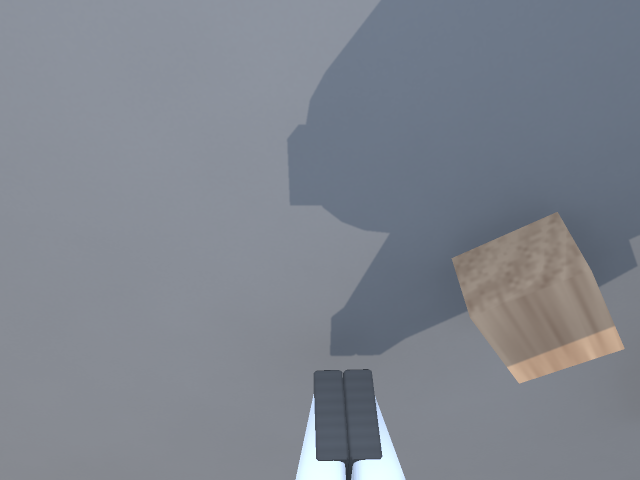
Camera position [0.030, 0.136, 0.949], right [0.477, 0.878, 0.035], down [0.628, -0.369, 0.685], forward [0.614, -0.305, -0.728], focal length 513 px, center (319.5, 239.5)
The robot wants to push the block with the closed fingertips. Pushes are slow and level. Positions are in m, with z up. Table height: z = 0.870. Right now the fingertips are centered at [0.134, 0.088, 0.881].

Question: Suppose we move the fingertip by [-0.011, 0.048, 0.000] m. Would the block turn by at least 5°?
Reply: Yes

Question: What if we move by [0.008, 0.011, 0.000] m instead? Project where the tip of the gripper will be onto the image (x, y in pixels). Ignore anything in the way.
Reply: [393, 390]
